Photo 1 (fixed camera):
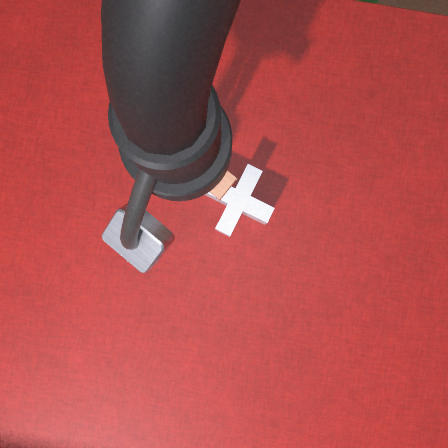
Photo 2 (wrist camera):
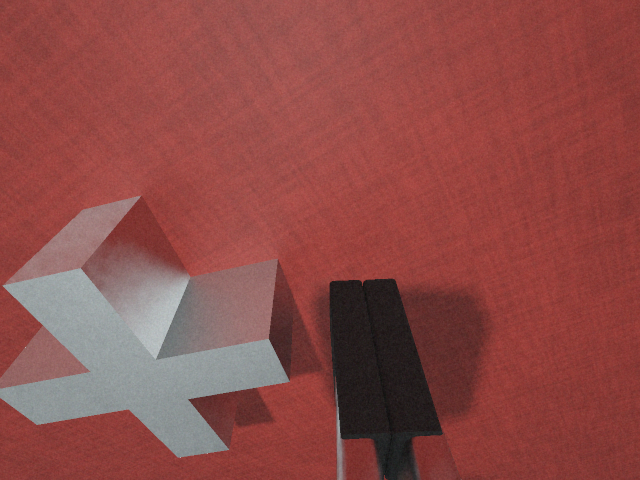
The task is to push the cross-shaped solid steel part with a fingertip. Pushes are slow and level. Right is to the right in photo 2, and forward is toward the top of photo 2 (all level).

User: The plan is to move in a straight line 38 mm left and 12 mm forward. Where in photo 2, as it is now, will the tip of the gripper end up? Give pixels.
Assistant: (213, 271)

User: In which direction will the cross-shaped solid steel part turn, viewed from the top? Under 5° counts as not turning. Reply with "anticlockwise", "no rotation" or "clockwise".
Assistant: anticlockwise
